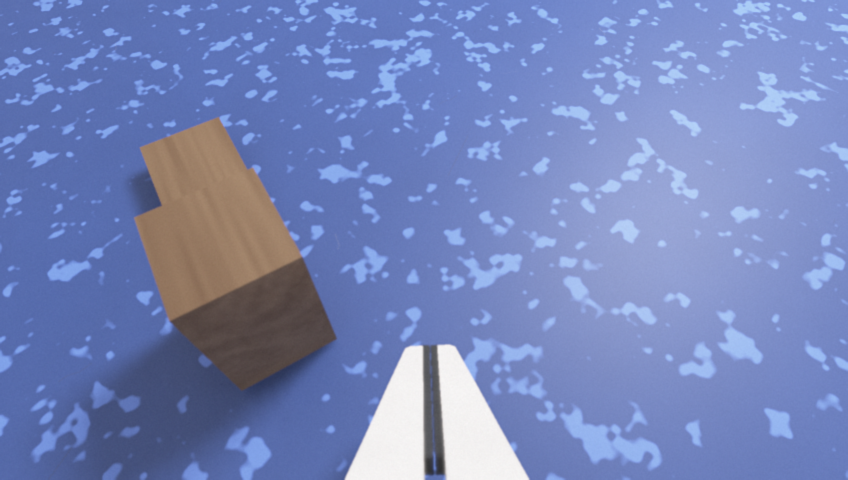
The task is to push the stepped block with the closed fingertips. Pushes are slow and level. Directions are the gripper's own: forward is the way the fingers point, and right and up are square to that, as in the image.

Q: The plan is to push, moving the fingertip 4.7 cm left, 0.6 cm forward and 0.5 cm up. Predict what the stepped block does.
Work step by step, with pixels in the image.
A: The push goes from (430, 352) to (253, 329).
In the image, it goes mostly left.
The center of mass is at (234, 253). Projected to the push's height, it's at (224, 237).
The push's line passes below the center of mass.
Pushing left, below the center of mass, turns it clockwise.
Answer: It slides, and turns clockwise by about 5° (seen from above).
